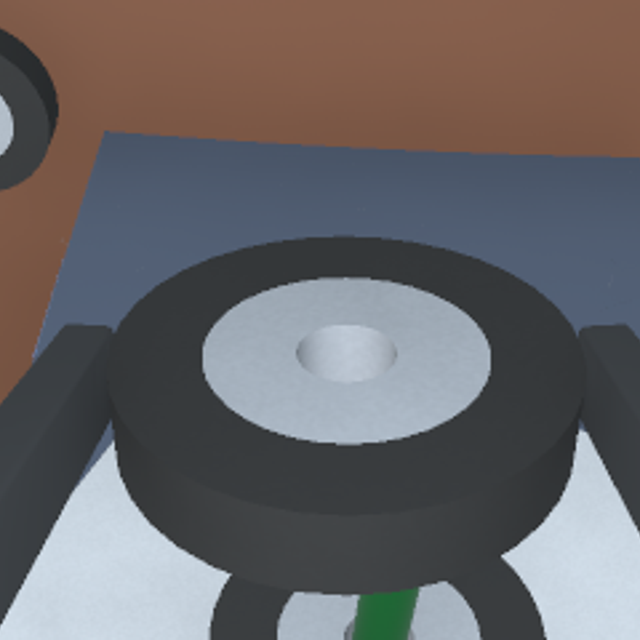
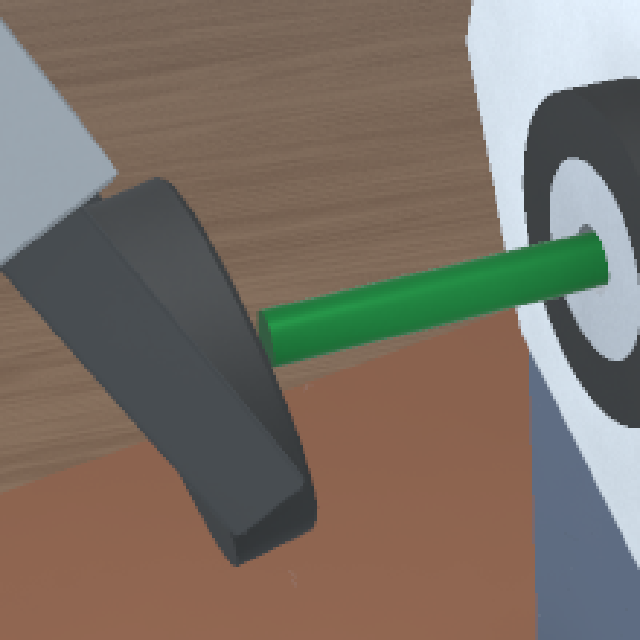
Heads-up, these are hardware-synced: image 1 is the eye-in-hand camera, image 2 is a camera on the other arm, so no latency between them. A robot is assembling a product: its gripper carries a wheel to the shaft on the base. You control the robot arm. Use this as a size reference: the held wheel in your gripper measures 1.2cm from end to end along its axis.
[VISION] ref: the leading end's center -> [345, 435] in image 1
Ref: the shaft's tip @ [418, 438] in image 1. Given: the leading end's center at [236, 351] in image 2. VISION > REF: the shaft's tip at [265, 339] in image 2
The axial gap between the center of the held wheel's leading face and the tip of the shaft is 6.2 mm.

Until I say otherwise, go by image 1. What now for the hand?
Tilt the wheel's tail end 4 degrees to the right and 10 degrees nearer to the camera, pivoting on its leading end. Shift the wheel 0.0083 m to the right and 0.0060 m further from the camera. Then slide it straight on.
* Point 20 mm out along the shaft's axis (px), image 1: [438, 322]
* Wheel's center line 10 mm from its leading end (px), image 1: [346, 364]
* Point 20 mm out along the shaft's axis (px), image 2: [123, 373]
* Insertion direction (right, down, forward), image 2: [0.93, -0.20, 0.31]
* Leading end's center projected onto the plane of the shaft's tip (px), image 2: [281, 340]
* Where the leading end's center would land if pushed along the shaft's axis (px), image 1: [341, 468]
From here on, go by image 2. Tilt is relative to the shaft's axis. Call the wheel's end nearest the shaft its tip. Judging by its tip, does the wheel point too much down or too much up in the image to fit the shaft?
up
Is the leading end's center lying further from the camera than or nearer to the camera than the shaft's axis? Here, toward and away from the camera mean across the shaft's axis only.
Nearer
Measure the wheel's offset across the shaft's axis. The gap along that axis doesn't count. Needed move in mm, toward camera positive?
-10.2 mm
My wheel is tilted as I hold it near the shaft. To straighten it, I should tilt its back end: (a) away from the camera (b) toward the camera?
b
